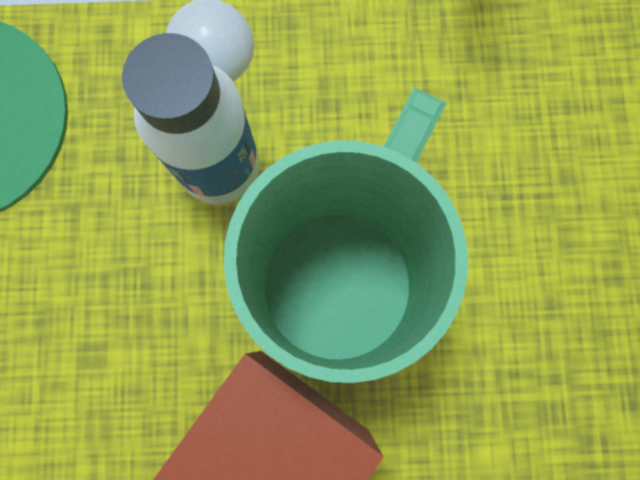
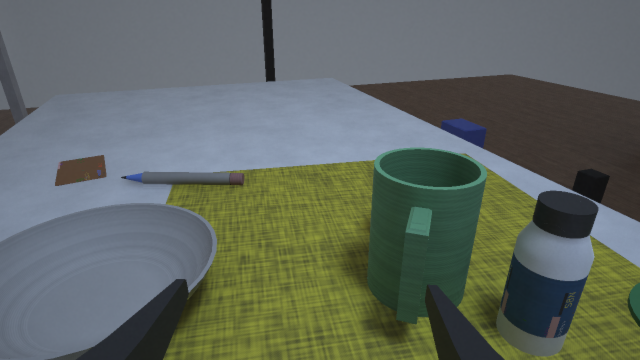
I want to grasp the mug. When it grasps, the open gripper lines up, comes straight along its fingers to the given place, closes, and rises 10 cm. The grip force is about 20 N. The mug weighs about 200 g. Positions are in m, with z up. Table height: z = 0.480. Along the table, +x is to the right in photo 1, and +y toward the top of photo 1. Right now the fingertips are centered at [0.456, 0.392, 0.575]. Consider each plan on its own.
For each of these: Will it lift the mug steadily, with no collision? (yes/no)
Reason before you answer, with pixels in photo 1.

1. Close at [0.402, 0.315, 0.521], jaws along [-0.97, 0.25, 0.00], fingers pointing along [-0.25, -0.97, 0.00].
Open fingertips: [329, 178] and [554, 233]
Their height above the table: 0.041 m
Way in: clear.
The fingers overlap it by 0.026 m from their tips.
Width at the pads: 0.014 m
Once gripped, the pads press on it head-on.
Weight: about 200 g
Center of mass: [347, 261]
The pads can hold that.
Answer: yes

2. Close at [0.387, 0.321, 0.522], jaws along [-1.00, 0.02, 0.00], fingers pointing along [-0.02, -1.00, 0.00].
Open fingertips: [287, 187] and [517, 192]
Their height above the table: 0.042 m
Way in: clear.
The fingers overlap it by 0.025 m from their tips.
Width at the pads: 0.013 m
Once gripped, the pads press on it head-on.
Weight: about 200 g
Center of mass: [347, 261]
The pads can hold that.
Answer: yes
